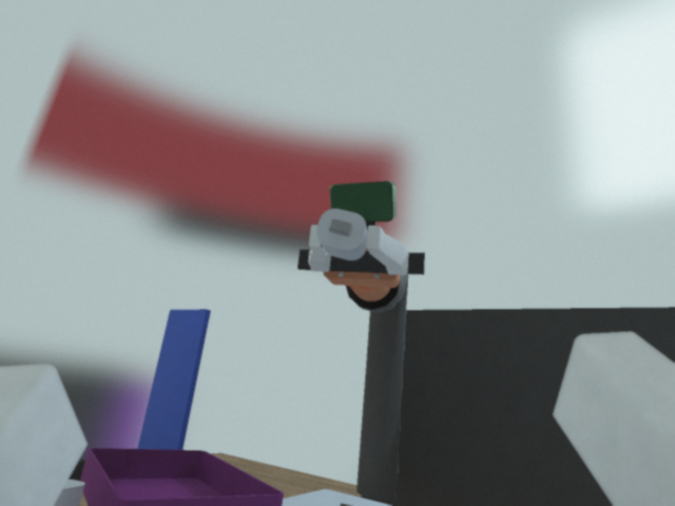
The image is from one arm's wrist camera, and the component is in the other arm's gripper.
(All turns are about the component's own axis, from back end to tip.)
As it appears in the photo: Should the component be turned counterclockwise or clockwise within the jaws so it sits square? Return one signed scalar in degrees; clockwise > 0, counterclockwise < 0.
-12
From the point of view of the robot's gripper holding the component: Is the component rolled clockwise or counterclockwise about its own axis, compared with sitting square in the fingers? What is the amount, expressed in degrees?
Counterclockwise, 12°
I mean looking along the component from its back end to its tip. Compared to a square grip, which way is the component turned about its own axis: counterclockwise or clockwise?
Counterclockwise
